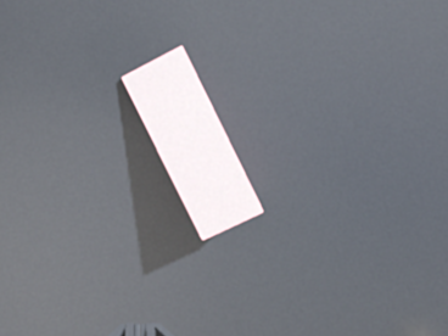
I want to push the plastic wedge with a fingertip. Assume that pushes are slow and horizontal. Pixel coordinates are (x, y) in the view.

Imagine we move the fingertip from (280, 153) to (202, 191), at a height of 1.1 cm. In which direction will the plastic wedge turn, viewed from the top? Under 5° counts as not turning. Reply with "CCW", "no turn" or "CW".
CW
